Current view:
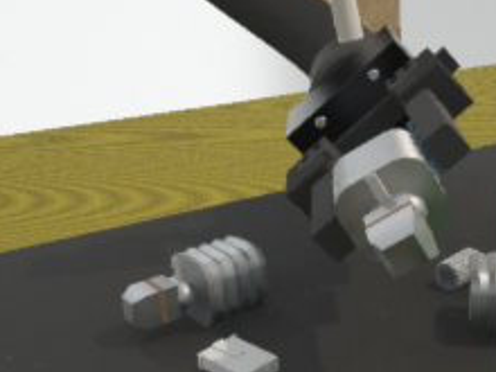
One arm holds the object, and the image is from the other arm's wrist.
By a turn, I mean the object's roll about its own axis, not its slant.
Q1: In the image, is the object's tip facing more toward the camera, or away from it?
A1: Toward
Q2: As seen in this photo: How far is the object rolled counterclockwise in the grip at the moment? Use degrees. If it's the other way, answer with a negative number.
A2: -11
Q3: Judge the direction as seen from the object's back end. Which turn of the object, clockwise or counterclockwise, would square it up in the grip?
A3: Clockwise
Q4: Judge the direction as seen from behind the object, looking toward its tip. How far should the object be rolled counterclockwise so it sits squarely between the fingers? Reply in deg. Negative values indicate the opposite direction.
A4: -11
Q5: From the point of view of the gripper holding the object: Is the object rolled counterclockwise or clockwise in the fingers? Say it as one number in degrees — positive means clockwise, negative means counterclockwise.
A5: -11
